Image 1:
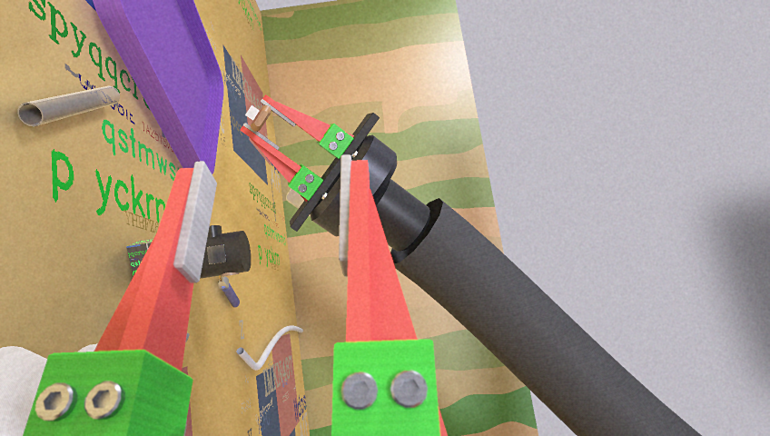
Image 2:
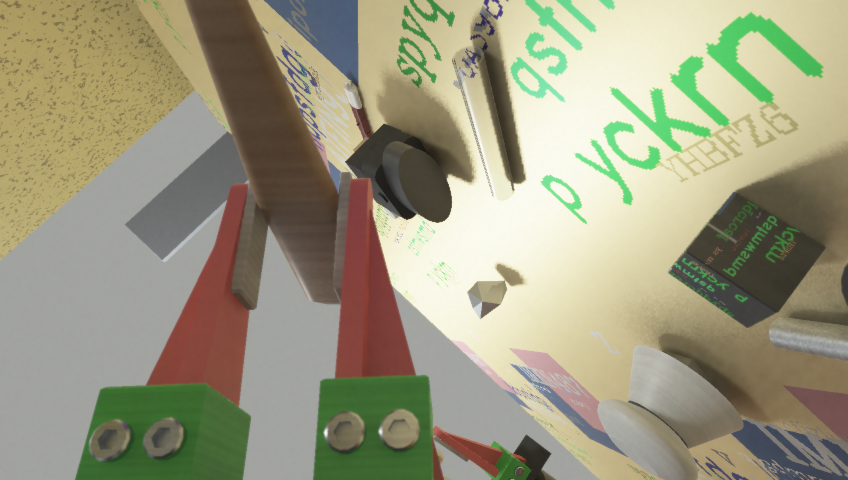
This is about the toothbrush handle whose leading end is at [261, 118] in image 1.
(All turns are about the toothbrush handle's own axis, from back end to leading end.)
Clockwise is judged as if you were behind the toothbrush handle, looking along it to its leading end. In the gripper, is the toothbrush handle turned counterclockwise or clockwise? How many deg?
3.1° clockwise
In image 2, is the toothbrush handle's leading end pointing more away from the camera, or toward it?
away
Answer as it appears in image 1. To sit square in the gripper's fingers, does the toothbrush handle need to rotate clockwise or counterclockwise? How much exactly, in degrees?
3.1° clockwise
